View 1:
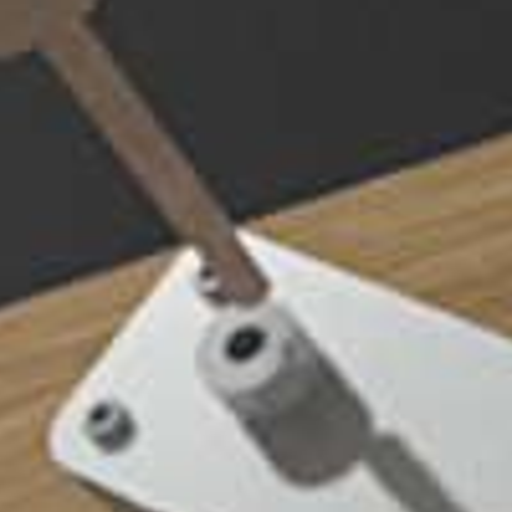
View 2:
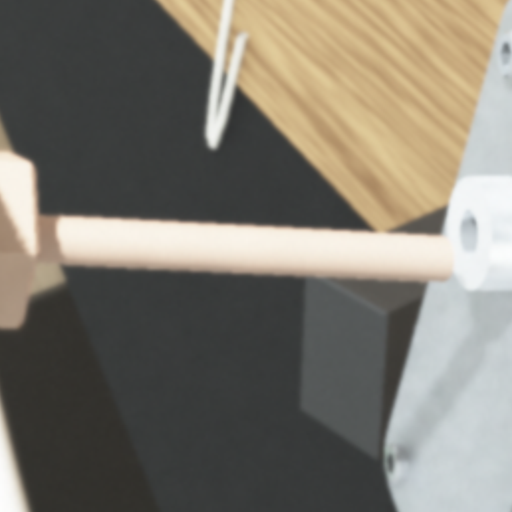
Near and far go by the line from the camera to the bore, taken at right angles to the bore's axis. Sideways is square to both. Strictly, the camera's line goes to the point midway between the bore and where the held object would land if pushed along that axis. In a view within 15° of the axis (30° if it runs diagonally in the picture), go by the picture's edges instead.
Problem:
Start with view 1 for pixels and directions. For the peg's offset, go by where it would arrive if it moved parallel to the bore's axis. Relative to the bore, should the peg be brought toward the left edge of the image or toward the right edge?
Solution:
It should be brought toward the left edge.
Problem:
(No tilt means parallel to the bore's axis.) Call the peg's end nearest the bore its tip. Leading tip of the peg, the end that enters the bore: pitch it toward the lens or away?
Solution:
Away
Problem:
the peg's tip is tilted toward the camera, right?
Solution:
yes
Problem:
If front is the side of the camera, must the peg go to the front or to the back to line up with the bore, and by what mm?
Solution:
To the front, 1.2 mm.
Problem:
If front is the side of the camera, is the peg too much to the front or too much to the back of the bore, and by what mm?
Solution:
Too much to the back, 1.2 mm.
